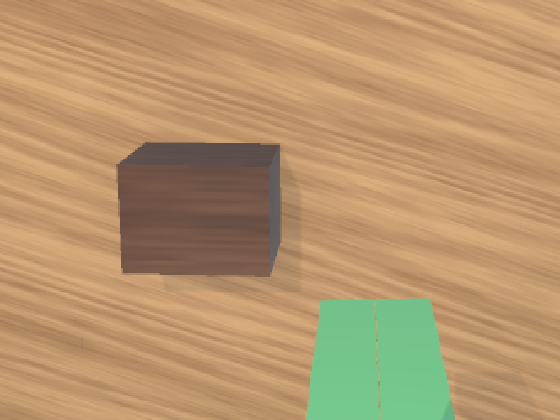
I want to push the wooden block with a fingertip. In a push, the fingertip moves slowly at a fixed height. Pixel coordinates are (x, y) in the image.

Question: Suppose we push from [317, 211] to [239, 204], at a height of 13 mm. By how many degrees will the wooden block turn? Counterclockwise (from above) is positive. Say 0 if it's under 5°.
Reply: 0
